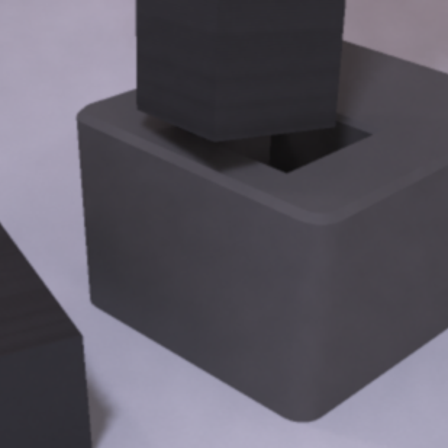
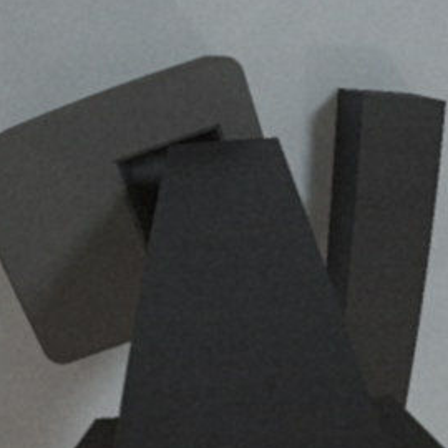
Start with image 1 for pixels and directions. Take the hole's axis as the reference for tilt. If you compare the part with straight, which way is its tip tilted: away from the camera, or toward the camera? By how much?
Toward the camera, 9 degrees
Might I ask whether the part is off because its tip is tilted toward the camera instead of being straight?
Yes
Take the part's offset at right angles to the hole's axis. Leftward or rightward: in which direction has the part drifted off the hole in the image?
Leftward
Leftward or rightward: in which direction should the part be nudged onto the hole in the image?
Rightward
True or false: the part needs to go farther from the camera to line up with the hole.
True
